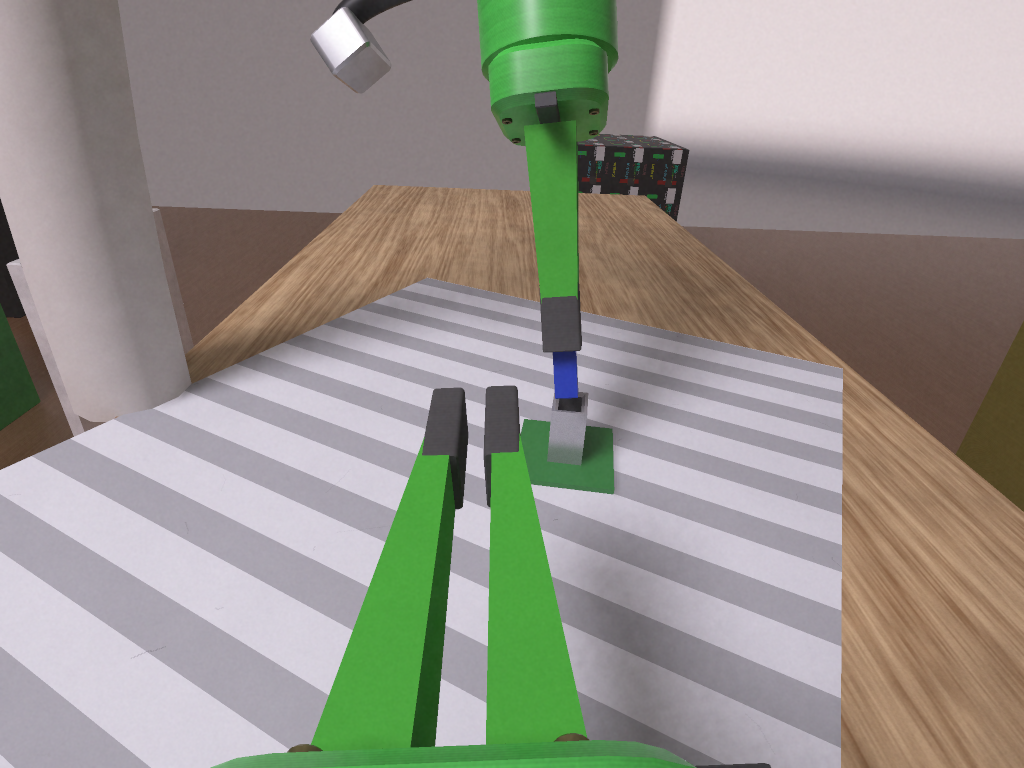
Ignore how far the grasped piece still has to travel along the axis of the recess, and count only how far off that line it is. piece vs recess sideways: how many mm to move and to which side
2.2 mm, right
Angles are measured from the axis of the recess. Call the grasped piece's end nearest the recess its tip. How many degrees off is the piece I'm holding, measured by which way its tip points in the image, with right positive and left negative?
9°
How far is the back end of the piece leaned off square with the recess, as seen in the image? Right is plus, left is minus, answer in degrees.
-9°
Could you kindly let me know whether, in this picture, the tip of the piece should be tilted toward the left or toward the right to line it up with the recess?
The tip should be tilted toward the left.
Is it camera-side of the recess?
Yes.
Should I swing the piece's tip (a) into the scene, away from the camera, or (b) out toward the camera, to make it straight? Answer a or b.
a
